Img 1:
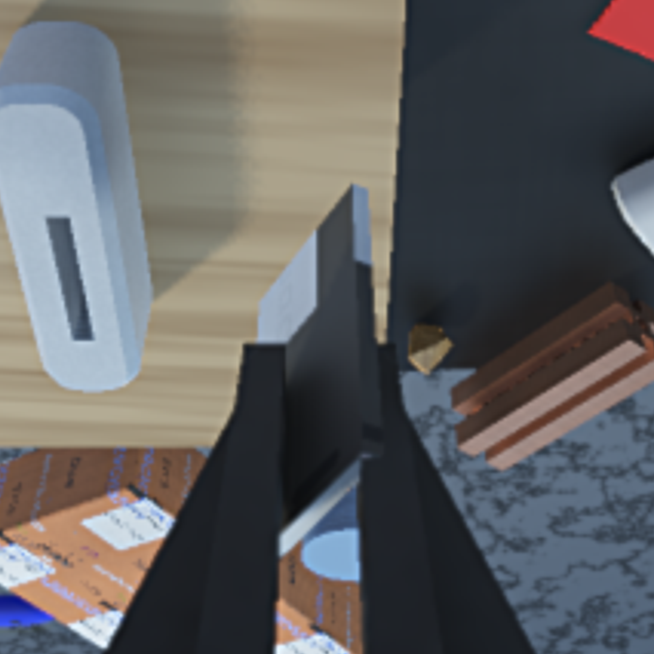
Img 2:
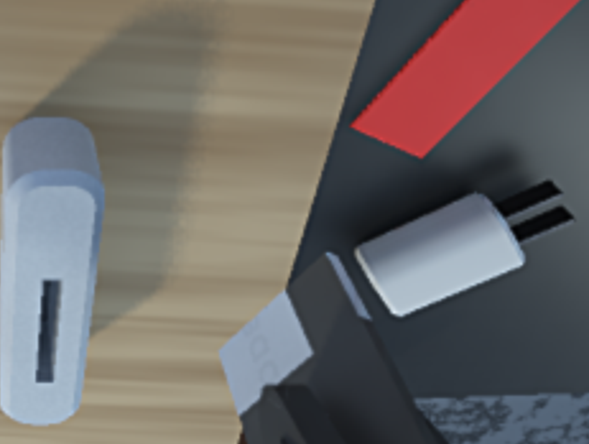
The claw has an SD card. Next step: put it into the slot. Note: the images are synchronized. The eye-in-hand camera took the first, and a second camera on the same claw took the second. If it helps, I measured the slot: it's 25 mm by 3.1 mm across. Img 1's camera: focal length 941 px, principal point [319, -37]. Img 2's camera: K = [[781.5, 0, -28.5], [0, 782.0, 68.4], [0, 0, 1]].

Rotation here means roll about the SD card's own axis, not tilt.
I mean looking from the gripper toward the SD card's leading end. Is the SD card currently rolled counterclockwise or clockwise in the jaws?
Clockwise
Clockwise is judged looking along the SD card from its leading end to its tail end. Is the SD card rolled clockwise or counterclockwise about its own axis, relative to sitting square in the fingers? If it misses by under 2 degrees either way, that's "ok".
Counterclockwise
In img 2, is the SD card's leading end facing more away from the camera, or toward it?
Away
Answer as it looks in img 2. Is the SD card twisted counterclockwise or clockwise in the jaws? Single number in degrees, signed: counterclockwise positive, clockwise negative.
-28
